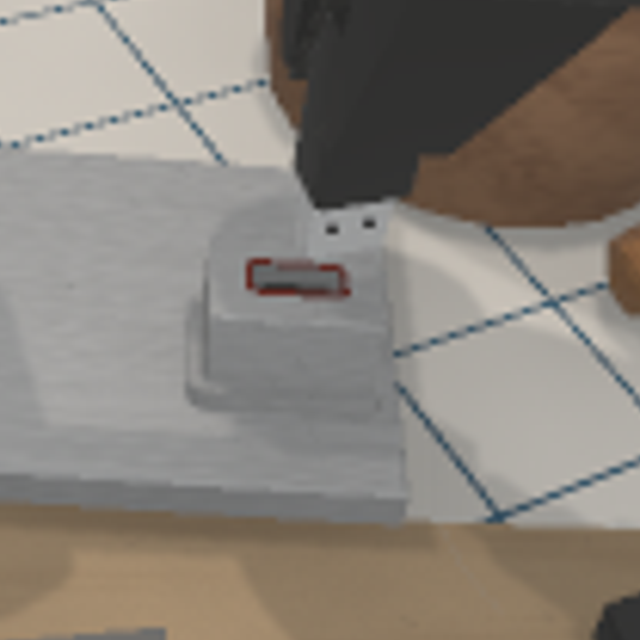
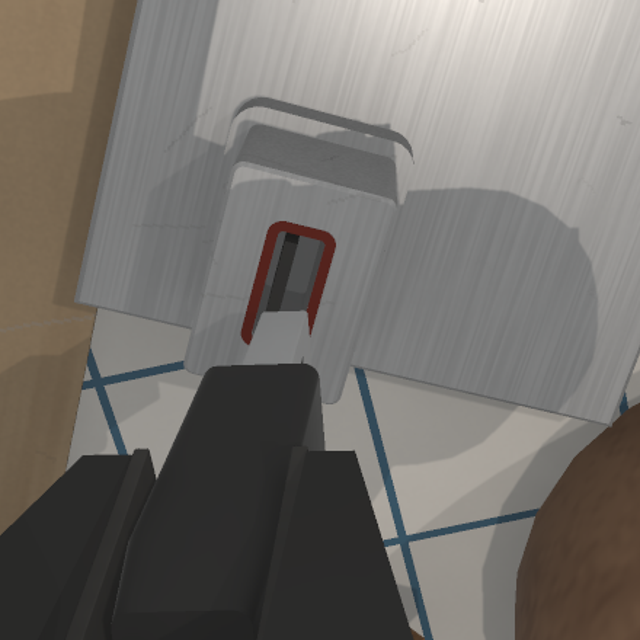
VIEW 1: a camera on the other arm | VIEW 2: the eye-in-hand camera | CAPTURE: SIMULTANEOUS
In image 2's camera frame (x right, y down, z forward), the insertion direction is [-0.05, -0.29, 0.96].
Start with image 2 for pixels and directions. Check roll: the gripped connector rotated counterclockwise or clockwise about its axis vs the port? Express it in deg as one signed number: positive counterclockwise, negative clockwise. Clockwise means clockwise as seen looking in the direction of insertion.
+19

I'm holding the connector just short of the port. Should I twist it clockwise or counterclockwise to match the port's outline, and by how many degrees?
Clockwise, 19 degrees.

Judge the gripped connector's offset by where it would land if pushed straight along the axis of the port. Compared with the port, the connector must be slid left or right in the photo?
Left

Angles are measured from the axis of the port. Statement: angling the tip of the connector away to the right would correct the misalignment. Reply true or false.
false

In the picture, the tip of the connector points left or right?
right

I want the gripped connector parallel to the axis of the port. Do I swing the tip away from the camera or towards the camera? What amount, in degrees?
0°

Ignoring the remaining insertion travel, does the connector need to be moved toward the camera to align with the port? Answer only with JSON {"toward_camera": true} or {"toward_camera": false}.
{"toward_camera": true}

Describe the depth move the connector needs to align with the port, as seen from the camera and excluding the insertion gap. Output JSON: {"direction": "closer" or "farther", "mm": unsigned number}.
{"direction": "closer", "mm": 5.3}
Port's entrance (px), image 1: (297, 279)
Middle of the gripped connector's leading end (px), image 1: (338, 243)
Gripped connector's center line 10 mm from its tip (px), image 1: (349, 191)
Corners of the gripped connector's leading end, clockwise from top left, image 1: (292, 238), (371, 225), (383, 247), (304, 261)
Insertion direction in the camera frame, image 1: [-0.09, 0.71, 0.70]
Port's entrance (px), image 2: (287, 289)
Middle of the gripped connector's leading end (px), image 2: (289, 365)
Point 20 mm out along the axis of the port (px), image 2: (264, 399)
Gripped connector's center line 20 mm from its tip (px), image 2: (250, 495)
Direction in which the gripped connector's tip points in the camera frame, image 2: [0.01, -0.27, 0.96]
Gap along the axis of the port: 5.5 mm
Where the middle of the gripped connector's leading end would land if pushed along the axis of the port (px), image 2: (294, 337)
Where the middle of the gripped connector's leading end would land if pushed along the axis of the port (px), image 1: (332, 272)

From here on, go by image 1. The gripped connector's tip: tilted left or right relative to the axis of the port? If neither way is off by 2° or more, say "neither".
neither
